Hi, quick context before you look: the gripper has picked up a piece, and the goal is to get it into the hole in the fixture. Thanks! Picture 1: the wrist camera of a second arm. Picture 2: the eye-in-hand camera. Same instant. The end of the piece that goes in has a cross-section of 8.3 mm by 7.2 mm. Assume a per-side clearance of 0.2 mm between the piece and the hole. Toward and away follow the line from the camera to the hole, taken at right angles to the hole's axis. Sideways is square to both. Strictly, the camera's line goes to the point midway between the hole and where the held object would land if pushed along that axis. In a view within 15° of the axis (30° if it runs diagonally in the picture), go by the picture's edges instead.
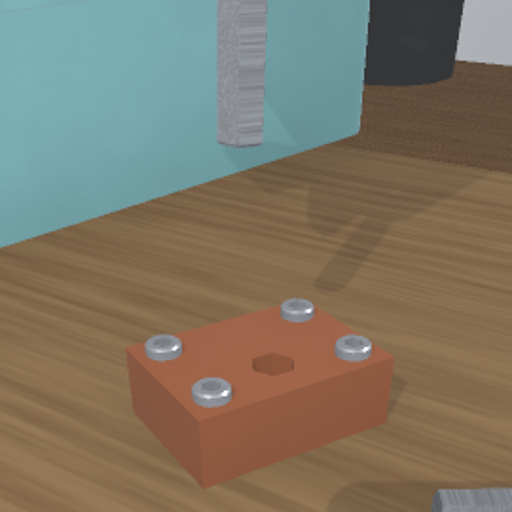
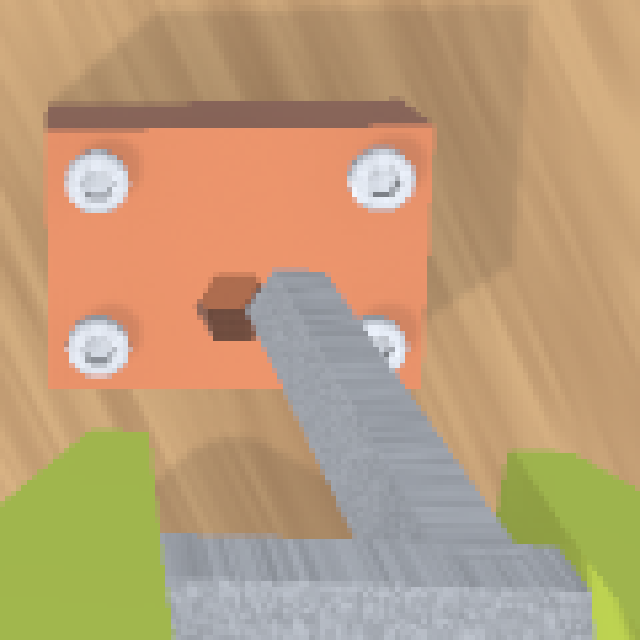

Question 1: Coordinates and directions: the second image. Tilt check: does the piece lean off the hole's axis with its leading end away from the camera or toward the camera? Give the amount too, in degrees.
1 deg toward
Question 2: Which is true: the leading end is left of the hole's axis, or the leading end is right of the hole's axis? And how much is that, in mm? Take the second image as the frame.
5 mm right
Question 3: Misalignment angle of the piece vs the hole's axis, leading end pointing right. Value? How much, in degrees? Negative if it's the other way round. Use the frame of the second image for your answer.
-2
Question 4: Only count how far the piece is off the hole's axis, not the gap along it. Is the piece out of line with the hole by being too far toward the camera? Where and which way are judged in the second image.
Yes
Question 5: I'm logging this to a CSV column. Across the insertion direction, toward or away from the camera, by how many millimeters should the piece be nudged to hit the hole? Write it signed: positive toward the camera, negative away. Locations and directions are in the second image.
-11
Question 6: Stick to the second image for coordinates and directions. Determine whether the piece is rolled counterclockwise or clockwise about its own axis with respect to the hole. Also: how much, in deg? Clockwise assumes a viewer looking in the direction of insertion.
3 deg clockwise
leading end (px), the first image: [240, 142]
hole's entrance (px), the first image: [273, 364]
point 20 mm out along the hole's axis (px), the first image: [274, 252]
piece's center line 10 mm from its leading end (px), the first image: [241, 68]
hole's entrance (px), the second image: [234, 308]
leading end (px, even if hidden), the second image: [294, 309]
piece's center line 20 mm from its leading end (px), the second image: [353, 411]
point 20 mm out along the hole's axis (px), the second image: [259, 381]
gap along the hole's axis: 34 mm
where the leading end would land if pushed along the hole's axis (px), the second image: [244, 201]
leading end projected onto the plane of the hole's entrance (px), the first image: [243, 336]
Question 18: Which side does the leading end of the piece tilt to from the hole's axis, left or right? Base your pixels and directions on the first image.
left
